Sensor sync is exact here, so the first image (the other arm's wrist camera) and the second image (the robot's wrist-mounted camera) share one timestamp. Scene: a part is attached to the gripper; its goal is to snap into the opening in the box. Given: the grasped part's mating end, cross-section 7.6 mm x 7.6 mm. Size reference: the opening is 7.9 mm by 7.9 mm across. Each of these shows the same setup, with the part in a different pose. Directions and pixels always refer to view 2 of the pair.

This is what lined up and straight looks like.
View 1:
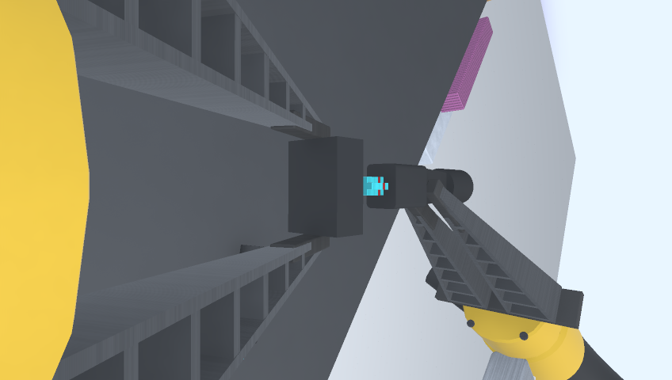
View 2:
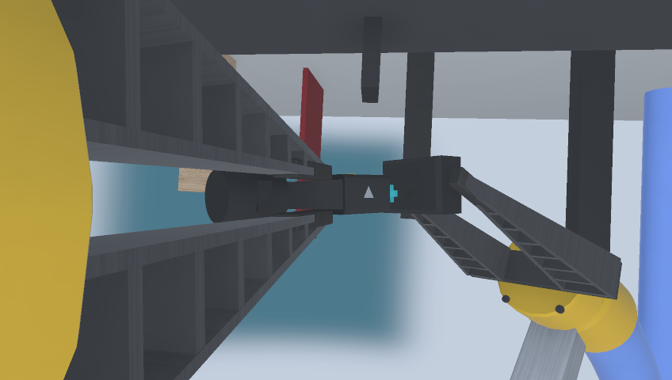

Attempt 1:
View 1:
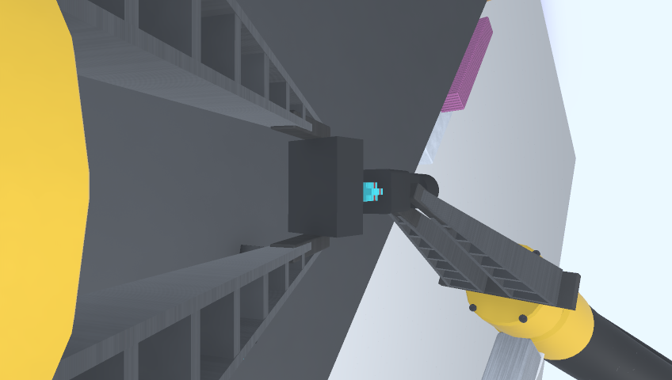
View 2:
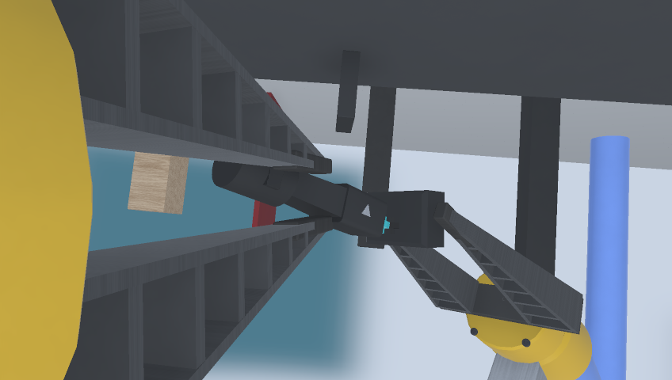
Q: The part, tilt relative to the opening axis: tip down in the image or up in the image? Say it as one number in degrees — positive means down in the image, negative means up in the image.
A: 14
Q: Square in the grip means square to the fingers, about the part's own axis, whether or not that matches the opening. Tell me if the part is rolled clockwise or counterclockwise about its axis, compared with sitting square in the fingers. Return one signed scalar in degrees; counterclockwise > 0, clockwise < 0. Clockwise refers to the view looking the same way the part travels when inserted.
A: 0
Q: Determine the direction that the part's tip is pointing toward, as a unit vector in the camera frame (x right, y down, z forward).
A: [0.68, 0.31, 0.67]

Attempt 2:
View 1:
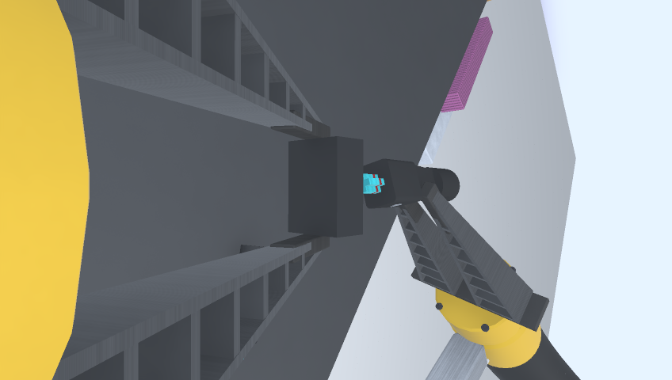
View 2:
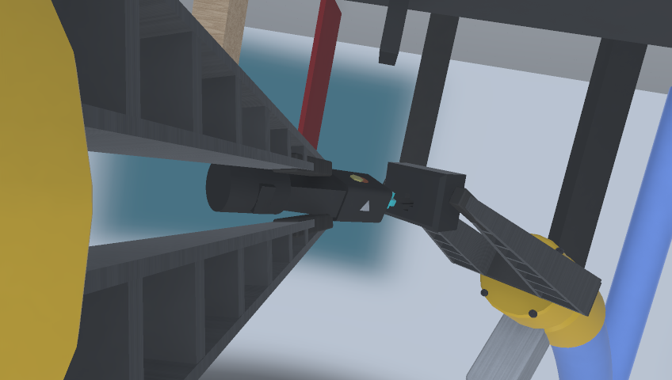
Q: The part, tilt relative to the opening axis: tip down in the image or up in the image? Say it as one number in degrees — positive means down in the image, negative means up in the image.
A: 5
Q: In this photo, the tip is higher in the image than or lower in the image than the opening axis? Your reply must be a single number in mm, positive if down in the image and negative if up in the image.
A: -1.4
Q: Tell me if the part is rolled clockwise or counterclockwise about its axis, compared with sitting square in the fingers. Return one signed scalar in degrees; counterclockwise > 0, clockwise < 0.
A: -28
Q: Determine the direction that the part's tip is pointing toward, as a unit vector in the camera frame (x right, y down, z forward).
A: [0.76, 0.08, 0.65]
